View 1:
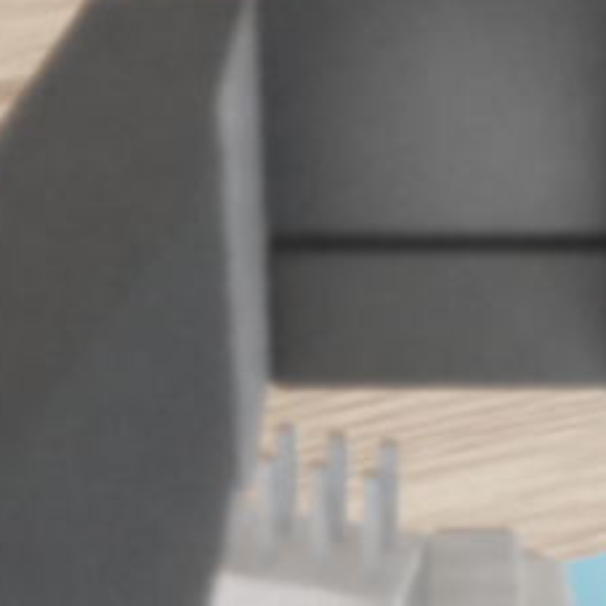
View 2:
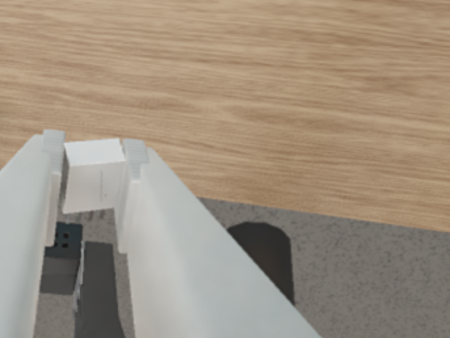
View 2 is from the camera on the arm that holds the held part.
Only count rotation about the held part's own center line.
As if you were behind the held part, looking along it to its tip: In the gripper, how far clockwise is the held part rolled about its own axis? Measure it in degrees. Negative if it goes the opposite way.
-15
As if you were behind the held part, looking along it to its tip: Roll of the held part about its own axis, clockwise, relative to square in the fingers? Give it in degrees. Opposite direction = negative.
-15
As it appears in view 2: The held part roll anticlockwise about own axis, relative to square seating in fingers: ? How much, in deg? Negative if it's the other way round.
15
